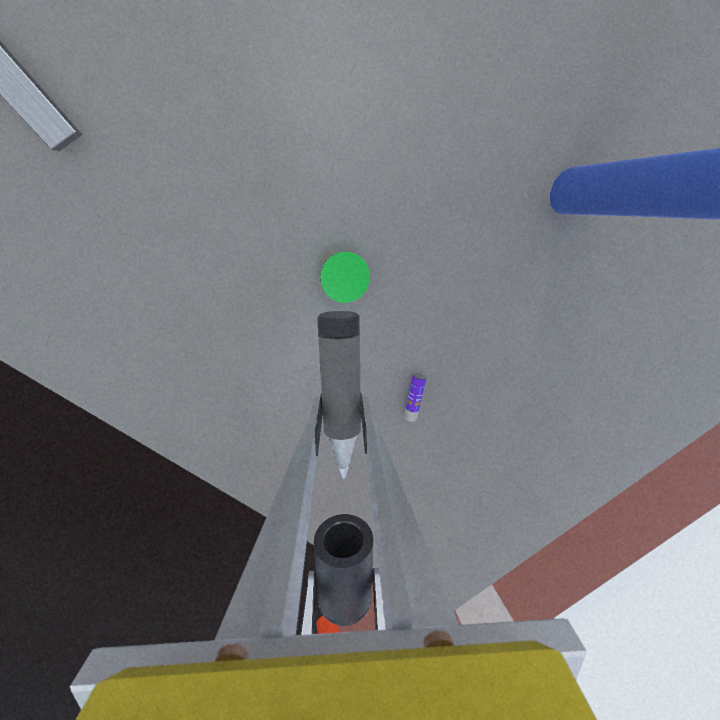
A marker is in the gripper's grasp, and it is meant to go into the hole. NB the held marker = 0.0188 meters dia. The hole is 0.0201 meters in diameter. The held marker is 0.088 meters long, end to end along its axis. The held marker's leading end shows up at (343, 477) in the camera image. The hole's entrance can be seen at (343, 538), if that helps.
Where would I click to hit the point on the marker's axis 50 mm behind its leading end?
(341, 392)

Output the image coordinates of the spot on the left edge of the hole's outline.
(324, 539)

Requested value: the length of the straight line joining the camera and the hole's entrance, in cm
18.9 cm

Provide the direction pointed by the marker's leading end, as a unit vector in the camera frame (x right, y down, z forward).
[0.01, 0.94, 0.34]

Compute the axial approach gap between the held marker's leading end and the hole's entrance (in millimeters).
25.3 mm

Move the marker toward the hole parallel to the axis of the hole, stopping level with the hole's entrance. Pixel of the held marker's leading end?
(344, 512)

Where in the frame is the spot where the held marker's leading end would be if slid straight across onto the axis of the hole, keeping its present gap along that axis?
(342, 501)

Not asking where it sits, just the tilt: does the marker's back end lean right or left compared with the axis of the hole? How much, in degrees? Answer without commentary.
Left, 1°

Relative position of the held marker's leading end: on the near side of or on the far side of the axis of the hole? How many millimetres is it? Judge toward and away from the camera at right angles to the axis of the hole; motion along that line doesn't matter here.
Far side, 16.7 mm

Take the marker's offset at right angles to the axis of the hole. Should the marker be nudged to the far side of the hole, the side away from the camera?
No

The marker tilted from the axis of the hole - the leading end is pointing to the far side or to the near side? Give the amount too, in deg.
Near side, 3°
